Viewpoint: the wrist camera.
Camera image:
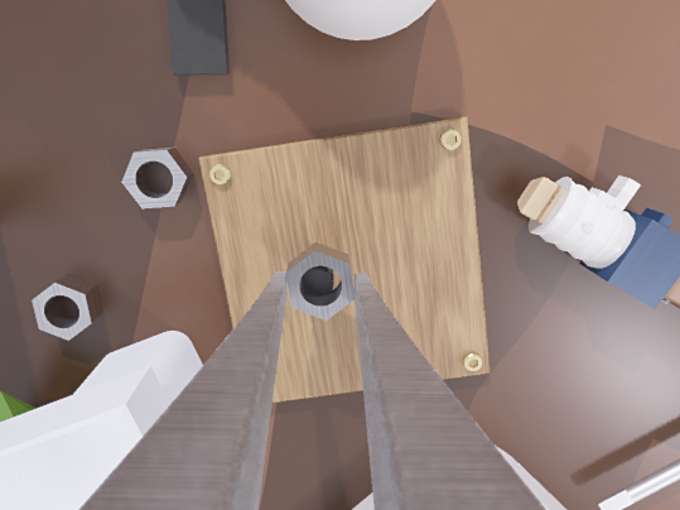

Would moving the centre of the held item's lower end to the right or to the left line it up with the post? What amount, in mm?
1 mm left
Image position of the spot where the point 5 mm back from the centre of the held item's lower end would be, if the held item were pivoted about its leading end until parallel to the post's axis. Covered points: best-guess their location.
(320, 281)
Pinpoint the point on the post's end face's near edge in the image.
(316, 268)
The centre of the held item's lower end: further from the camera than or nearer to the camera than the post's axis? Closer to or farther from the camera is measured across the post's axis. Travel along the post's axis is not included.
nearer
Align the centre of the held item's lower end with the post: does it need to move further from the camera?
yes
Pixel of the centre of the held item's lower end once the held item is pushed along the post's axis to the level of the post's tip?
(320, 273)
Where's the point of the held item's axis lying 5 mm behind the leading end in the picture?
(320, 281)
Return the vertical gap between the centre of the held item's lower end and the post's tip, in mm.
1
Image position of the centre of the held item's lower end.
(320, 274)
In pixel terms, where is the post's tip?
(315, 285)
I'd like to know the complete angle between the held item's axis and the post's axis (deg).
0
